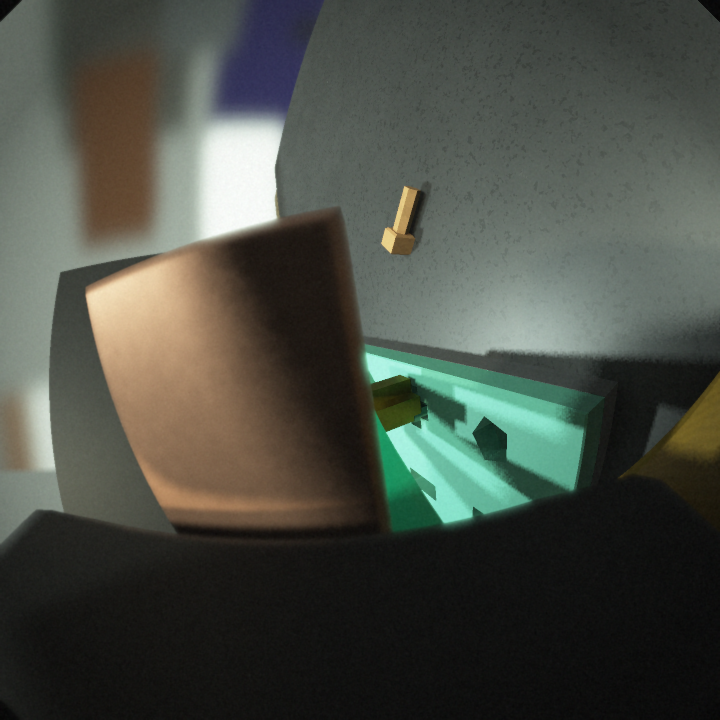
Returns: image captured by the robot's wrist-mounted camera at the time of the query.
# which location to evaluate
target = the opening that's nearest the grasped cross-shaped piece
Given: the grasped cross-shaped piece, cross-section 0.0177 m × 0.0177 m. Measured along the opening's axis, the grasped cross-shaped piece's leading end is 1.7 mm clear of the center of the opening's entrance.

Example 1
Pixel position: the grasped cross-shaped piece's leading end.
(409, 397)
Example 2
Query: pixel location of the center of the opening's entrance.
(414, 406)
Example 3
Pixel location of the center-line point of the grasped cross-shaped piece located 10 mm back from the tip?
(386, 405)
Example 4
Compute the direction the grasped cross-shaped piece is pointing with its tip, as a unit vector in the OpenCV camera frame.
[0.90, -0.25, 0.37]
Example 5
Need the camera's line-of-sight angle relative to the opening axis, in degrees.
61.4
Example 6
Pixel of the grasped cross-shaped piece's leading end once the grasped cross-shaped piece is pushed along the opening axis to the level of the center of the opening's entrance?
(412, 395)
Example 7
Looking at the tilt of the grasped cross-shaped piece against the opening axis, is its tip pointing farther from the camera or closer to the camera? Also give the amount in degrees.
0.0°
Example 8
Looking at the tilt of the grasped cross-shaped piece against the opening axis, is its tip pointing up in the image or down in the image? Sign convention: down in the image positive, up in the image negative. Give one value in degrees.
0.0
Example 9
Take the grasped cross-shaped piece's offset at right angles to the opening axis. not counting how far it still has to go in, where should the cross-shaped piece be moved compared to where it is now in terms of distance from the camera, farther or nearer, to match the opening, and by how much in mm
farther, 2 mm
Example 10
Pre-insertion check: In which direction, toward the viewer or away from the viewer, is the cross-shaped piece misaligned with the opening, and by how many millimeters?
Toward the viewer, 2 mm
